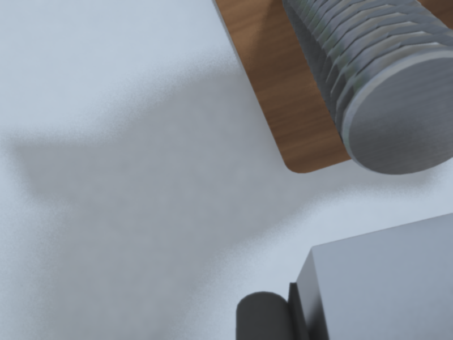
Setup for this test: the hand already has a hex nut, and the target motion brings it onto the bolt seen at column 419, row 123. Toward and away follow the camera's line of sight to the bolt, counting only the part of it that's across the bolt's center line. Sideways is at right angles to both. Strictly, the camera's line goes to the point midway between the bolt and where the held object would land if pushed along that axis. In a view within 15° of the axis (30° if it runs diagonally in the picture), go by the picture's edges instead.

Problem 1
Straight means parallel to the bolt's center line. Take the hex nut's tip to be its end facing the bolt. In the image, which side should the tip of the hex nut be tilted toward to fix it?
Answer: Left
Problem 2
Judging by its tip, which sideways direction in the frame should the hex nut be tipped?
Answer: Left
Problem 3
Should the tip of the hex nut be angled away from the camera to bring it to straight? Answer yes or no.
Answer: no
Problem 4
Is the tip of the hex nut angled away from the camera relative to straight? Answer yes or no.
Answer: yes
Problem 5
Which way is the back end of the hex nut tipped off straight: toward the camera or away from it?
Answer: The back end is tipped toward the camera.
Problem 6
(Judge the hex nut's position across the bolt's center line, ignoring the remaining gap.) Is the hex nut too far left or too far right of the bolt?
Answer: left
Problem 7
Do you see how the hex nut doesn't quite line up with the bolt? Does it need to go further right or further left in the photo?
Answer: It needs to go further right.
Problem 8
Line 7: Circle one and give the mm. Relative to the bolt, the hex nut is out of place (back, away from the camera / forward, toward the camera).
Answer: Back, away from the camera, 18.1 mm
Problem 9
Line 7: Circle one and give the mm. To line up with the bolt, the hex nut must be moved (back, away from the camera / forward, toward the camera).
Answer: Forward, toward the camera, 18.1 mm
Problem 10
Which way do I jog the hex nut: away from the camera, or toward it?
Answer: toward
